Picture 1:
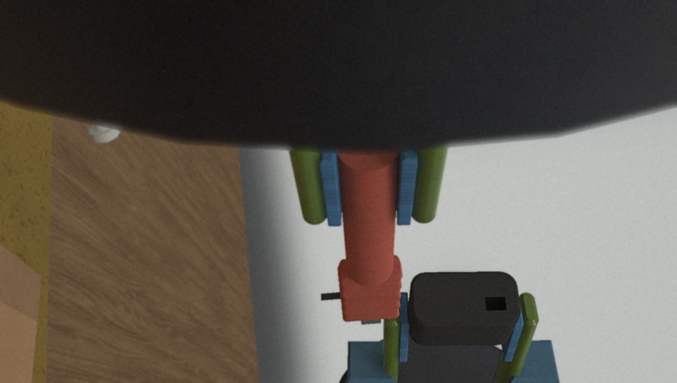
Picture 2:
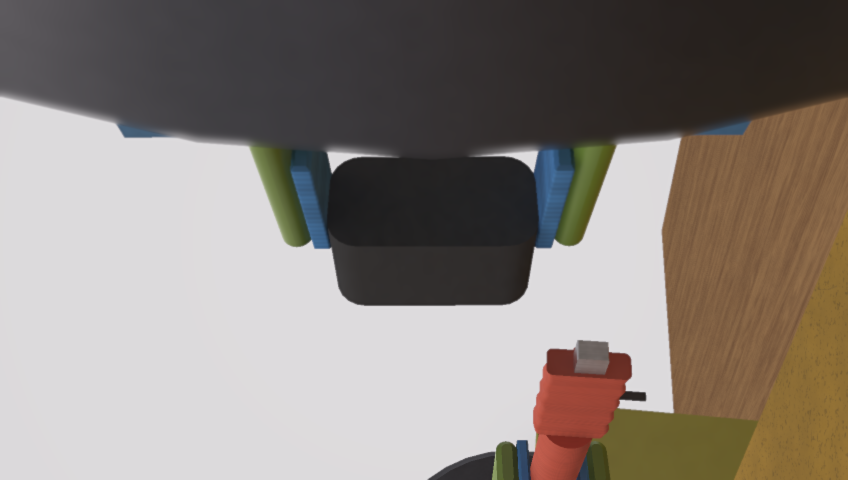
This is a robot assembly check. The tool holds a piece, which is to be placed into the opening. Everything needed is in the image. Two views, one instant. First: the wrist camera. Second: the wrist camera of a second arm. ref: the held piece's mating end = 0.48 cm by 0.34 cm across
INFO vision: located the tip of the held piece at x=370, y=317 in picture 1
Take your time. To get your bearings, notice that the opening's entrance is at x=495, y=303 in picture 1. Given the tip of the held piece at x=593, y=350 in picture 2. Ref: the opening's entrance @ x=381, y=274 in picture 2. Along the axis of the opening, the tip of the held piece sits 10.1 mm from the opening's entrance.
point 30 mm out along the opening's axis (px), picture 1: x=516, y=252
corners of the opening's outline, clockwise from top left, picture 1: x=484, y=296, x=505, y=296, x=506, y=310, x=486, y=310
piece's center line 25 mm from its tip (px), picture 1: x=369, y=275
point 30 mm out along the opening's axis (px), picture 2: x=390, y=365
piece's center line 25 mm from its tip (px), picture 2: x=572, y=415
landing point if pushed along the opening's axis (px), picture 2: x=604, y=317
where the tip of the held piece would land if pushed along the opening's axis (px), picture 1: x=370, y=331

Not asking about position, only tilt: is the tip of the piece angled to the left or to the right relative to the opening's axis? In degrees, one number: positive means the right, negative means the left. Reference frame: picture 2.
0.0

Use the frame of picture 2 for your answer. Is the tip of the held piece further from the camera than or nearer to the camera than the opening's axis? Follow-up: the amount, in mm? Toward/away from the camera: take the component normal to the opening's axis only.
3 mm nearer

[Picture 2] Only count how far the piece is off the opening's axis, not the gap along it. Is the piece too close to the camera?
Yes.

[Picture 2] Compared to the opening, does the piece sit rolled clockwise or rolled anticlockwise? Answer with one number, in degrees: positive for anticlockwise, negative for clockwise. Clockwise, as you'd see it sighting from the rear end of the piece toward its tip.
4.4

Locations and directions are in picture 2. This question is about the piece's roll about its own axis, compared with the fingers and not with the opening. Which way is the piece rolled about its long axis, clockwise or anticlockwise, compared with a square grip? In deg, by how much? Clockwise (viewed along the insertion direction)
4.4° anticlockwise
